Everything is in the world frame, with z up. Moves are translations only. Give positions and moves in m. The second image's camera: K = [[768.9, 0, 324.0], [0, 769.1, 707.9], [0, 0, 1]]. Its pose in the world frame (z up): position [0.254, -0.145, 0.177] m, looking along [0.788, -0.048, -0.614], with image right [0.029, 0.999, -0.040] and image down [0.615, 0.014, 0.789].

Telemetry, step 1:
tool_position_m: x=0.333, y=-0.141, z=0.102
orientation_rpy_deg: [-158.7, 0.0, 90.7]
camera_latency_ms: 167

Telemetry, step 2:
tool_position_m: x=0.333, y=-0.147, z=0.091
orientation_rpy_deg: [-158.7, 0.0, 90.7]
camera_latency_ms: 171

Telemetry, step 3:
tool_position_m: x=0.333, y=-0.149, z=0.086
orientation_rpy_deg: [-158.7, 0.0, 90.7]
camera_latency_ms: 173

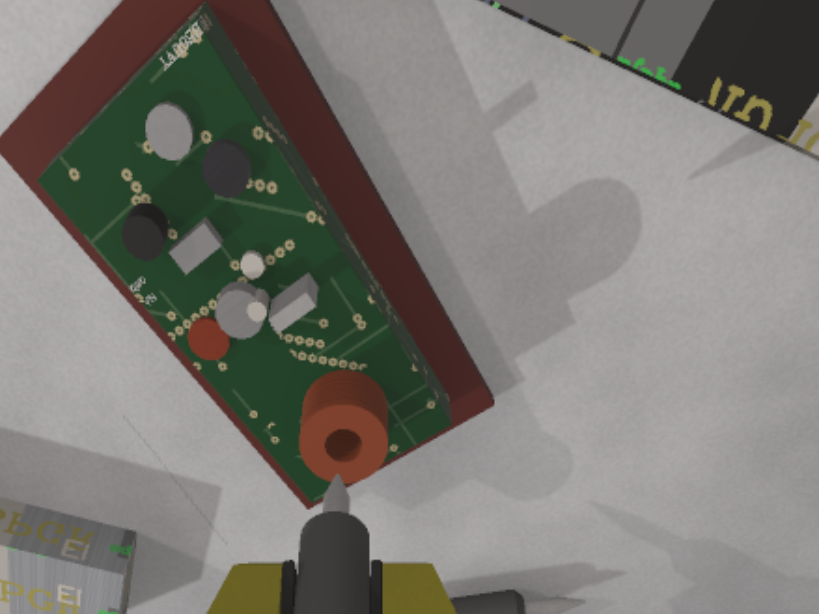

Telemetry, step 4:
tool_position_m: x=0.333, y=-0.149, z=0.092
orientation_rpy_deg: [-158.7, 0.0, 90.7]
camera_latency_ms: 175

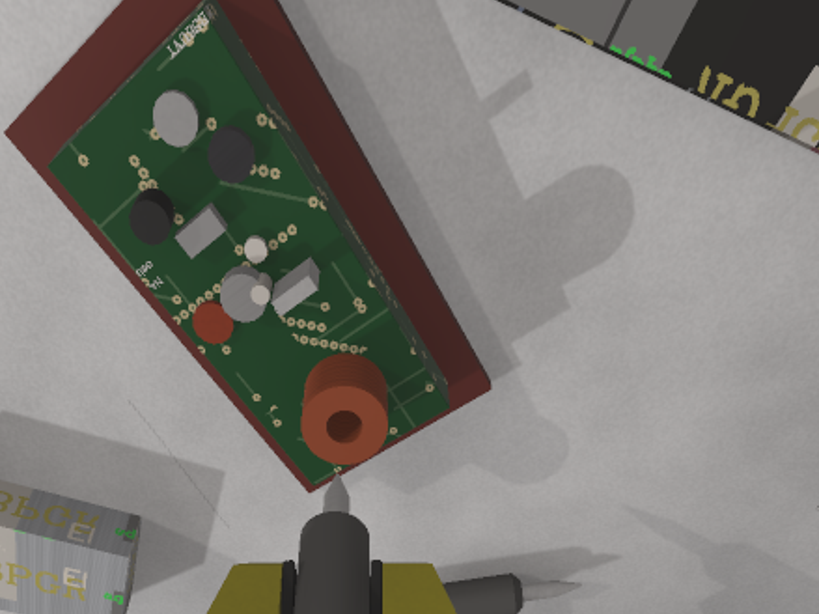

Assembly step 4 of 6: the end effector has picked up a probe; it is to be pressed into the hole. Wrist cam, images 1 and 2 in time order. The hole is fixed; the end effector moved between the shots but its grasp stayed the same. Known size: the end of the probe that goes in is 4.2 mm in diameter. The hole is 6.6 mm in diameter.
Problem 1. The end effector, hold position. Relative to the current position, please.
x=0.000, y=0.000, z=0.000

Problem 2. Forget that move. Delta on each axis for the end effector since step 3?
x=0.000, y=0.000, z=0.006

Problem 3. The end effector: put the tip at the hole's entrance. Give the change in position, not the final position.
x=0.000, y=0.001, z=-0.014

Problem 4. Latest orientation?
[-158.7, 0.0, 90.7]
